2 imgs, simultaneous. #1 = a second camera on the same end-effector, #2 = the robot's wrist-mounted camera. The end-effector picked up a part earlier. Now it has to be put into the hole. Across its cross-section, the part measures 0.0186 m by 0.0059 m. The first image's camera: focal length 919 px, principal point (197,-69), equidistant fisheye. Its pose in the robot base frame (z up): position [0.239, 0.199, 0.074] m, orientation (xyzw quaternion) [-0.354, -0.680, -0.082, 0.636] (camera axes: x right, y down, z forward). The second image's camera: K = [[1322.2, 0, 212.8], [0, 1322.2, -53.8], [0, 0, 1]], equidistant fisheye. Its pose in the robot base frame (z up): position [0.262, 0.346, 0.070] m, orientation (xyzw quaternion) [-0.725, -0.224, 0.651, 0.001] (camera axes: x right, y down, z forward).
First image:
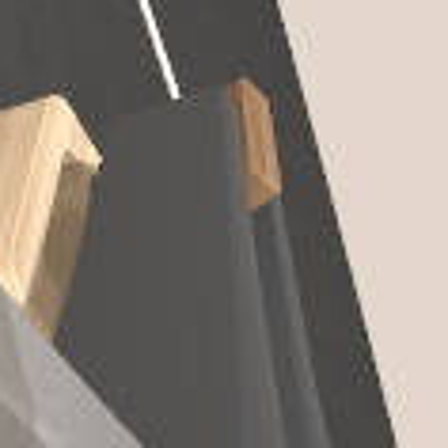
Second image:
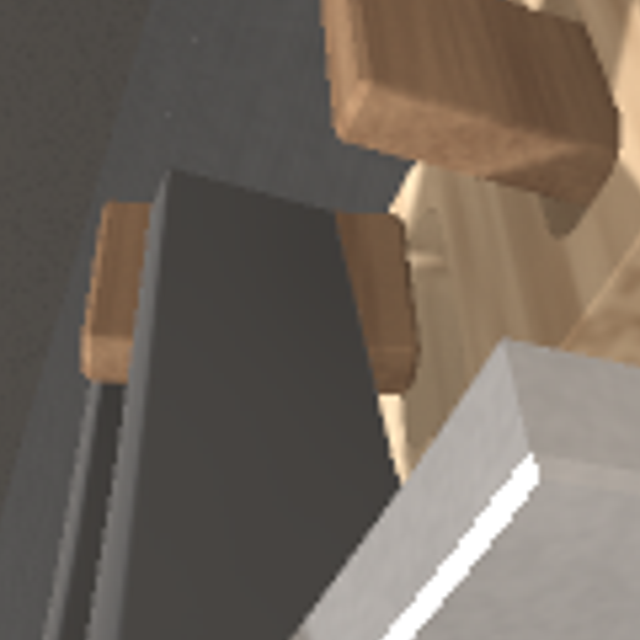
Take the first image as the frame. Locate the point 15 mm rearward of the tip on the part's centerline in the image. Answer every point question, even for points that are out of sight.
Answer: (182,181)
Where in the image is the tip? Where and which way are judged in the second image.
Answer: (408,300)
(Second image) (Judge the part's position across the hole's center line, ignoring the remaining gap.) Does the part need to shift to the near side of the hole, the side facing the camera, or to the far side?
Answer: far
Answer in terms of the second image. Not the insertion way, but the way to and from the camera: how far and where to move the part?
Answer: 1.4 mm farther from the camera
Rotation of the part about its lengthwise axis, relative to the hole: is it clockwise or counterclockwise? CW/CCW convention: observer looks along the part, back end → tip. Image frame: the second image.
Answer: Counterclockwise
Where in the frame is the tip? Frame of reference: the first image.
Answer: (97,234)
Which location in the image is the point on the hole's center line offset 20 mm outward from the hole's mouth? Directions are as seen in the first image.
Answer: (212,188)
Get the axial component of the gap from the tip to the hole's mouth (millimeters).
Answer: 2.5
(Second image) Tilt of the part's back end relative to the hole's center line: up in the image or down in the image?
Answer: Down
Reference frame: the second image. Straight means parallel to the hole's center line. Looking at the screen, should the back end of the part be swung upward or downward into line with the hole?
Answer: upward
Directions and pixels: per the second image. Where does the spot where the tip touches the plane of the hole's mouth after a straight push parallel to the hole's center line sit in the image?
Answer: (433,306)
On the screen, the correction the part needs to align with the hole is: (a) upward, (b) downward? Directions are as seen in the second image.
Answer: (b) downward
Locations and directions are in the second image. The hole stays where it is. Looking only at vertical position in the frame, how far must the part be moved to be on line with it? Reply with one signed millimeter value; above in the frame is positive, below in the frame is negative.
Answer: -1.8 mm
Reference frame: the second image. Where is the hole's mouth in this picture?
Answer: (423,323)
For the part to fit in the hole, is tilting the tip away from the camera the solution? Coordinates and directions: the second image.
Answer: Yes
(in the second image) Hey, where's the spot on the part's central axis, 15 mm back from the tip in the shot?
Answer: (240,294)
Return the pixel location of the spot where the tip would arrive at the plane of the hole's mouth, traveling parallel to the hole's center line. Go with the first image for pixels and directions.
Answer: (81,238)
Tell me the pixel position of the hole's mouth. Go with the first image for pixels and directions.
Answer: (73,228)
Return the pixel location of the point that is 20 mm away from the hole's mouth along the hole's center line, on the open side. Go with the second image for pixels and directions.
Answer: (214,272)
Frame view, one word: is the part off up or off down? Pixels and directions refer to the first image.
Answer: down
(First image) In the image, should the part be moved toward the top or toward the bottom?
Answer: Top
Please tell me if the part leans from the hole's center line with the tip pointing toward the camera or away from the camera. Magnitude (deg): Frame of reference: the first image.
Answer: 10° away
